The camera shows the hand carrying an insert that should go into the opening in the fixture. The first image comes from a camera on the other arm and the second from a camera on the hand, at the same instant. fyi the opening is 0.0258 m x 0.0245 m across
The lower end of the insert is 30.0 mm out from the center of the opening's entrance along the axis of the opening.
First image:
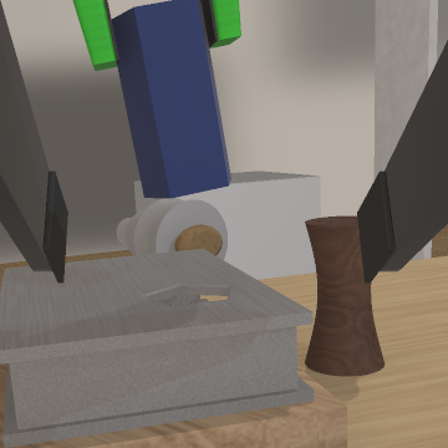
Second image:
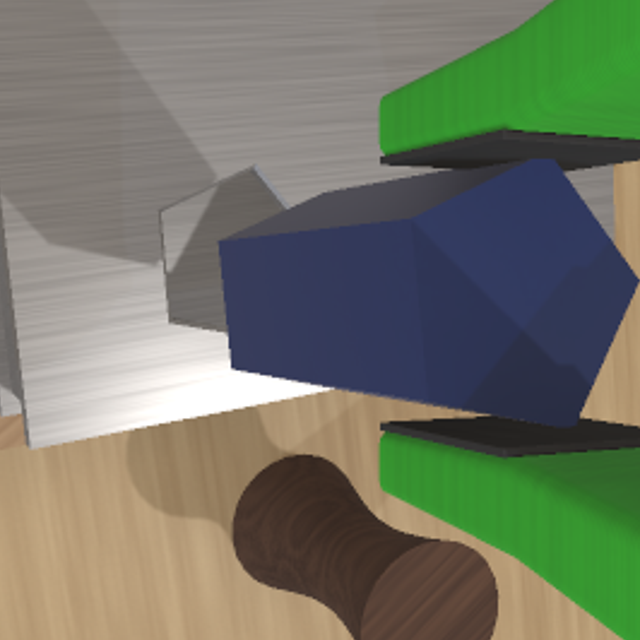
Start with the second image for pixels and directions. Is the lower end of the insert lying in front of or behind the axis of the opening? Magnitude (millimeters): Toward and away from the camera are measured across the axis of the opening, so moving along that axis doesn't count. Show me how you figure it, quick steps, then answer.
The second image: tip at [304, 295], opening at [236, 257]
The first image: tip at [191, 189], opening at [189, 293]
Let g be the gap along the axis, d the offset away from the second image's camera, and s the offset downward in the second image
s ≈ 2.6 mm
In the second image it looks 9.5 mm out along the axis: 0.39 g + 0.92 d - 0.02 s = 9.5
In the first image it looks 28.6 mm out along the axis: 0.97 g + 0.23 d - 0.04 s = 28.6
Solving: g = 30.2 mm, d = -2.4 mm
=> In front, 2.4 mm
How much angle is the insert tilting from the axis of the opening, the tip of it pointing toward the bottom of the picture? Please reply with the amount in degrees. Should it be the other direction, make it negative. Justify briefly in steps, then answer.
Tip at [304, 295]
30 mm back along its center line: [427, 296]
If it were straight, that would be at [431, 333]
The difference has a component of 34.8 px toward the top of the picture
At about 9.73 px/mm, that's 34.8 / 9.73 = 3.6 mm
Its tail end leans asin(3.6 / 30) = 7° that way, so its tip points toward the bottom of the picture
=> 7
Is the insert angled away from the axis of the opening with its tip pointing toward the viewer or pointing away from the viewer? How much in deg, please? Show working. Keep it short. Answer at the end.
Tip at [304, 295]
30 mm back along its center line: [427, 296]
If it were straight, that would be at [431, 333]
The difference has a component of 12.1 px toward the viewer
At about 8.18 px/mm, that's 12.1 / 8.18 = 1.5 mm
Its tail end leans asin(1.5 / 30) = 3° that way, so its tip points away from the viewer
=> Away, 3°
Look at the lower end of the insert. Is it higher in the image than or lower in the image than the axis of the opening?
Lower
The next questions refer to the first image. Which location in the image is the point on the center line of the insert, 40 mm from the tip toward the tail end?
[163, 36]
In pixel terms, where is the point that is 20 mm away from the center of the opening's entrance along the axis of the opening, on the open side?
[185, 224]
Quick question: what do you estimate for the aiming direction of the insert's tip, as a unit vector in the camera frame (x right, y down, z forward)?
[0.19, 0.95, 0.26]
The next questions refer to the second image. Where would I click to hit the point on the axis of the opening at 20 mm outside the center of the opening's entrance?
[293, 271]
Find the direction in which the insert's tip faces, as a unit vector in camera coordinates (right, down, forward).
[-0.43, 0.00, 0.90]
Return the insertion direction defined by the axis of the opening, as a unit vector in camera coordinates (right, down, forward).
[-0.45, -0.13, 0.89]
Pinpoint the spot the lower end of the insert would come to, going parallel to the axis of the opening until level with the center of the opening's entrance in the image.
[217, 269]
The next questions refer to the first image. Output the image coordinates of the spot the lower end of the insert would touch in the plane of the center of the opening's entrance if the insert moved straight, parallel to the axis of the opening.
[197, 295]
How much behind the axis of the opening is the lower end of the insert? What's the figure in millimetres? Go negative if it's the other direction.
-2.8
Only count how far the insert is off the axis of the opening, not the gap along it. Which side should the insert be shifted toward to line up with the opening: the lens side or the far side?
the far side
